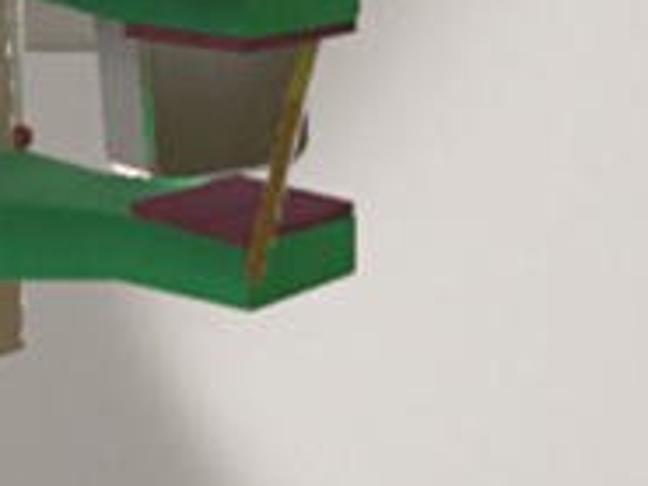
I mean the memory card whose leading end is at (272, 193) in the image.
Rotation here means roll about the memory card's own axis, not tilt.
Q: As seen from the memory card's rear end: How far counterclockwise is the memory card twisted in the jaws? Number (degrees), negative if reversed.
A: 13
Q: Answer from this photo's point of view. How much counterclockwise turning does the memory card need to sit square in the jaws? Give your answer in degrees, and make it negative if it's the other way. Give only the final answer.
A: 13
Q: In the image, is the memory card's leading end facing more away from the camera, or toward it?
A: toward
